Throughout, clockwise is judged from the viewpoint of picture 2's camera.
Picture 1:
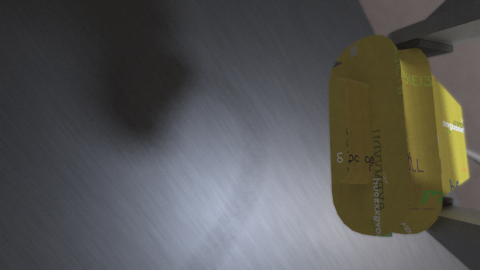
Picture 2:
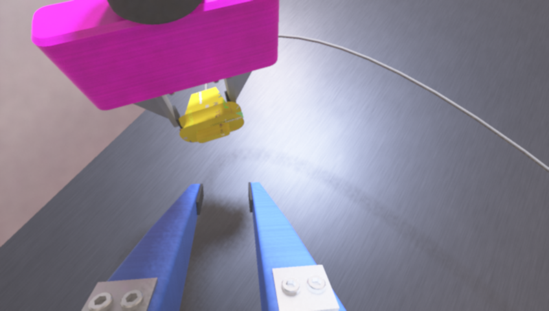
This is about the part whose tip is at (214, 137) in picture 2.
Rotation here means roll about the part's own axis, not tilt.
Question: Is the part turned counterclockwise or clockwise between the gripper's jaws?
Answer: Counterclockwise
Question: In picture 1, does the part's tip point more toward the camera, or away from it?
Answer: Toward
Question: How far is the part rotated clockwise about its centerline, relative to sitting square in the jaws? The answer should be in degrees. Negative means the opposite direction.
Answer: -9
